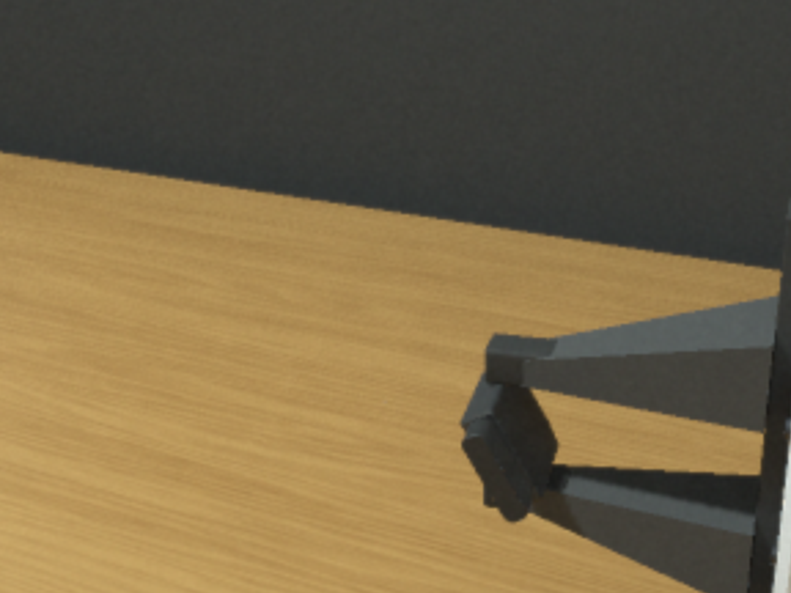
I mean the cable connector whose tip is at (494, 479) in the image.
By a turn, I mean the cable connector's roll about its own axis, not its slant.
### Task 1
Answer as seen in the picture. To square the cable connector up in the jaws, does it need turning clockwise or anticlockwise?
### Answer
clockwise
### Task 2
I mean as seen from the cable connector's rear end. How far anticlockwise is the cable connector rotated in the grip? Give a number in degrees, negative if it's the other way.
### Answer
-30
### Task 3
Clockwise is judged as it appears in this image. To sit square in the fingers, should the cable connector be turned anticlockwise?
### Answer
no
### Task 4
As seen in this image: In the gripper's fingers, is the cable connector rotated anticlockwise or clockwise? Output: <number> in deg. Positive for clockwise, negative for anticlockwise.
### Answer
-30
